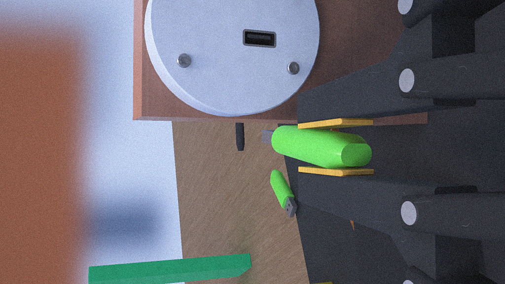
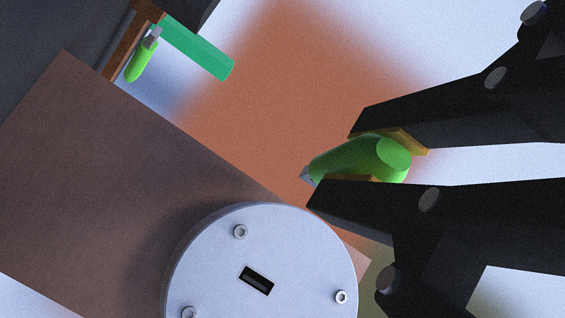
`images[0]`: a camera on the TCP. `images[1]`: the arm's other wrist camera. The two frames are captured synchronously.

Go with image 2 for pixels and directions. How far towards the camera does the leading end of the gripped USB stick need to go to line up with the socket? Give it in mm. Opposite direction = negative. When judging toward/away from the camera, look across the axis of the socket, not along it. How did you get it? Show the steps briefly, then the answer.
Image 2: tip at (315, 181), socket at (256, 281)
Image 1: tip at (276, 135), socket at (259, 38)
Let g be the gap along the axis, d the offset away from image 2's camera, and s the offset downward in image 2
s ≈ -37.0 mm
In image 2 it looks -1.5 mm out along the axis: 0.33 g + 0.89 d + 0.31 s = -1.5
In image 1 it looks -12.3 mm out along the axis: 0.41 g - 0.88 d + 0.25 s = -12.3
Solving: g = 9.2 mm, d = 7.8 mm
=> 7.8
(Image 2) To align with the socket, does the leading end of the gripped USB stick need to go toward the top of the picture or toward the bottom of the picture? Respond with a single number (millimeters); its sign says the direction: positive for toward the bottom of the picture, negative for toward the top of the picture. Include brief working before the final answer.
Tip at (315, 181), socket at (256, 281)
Gap along the axis ≈ 9.2 mm
Pushed straight in, it lands at (305, 181)
Its miss has a component of 108.9 px toward the top of the picture
Scale that way ≈ 2.95 px/mm
Offset = 108.9 / 2.95 = 36.9 mm
=> 36.9
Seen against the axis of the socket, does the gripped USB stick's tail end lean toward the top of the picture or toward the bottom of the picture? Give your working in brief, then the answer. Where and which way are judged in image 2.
Tip at (315, 181)
30 mm back along its center line: (357, 166)
If it were straight, that would be at (357, 180)
The difference has a component of 13.1 px toward the top of the picture
At about 3.59 px/mm, that's 13.1 / 3.59 = 3.6 mm
Its tail end leans asin(3.6 / 30) = 7° that way, so its tip points toward the bottom of the picture
=> Up
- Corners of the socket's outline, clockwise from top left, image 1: (244, 31), (274, 33), (274, 46), (244, 43)
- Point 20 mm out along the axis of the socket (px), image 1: (280, 26)
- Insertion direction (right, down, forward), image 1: [-0.34, -0.01, 0.94]
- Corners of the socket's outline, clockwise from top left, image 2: (245, 265), (274, 283), (267, 296), (238, 278)
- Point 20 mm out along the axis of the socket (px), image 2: (275, 293)
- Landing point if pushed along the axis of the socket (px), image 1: (267, 135)
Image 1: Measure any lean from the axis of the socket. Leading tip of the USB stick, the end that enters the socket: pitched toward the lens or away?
Toward the lens
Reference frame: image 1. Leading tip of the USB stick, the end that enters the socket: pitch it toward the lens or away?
Away
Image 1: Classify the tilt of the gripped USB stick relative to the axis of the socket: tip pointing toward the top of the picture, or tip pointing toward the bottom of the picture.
Up
